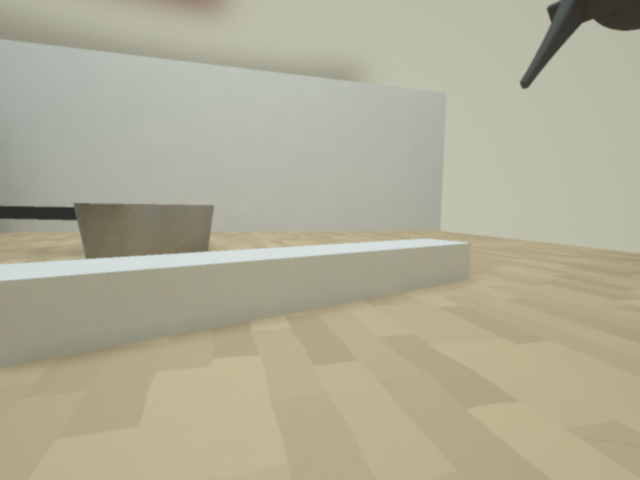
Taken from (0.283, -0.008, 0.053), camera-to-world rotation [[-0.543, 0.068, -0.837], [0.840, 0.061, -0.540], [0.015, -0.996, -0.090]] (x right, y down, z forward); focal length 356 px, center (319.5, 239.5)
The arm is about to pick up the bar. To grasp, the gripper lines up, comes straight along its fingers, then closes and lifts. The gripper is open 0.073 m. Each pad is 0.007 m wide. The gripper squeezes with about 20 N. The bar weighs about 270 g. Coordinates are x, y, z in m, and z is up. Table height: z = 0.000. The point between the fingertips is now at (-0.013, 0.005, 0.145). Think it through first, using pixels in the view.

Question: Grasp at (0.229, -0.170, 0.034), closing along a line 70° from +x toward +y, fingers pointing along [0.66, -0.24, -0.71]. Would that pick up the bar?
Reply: Open fingertips: (37, 244) and (31, 267)
Their height above the table: 0.034 m
Way in: clear.
Between the pads: nothing. They close 0.005 m short of it.
Answer: No
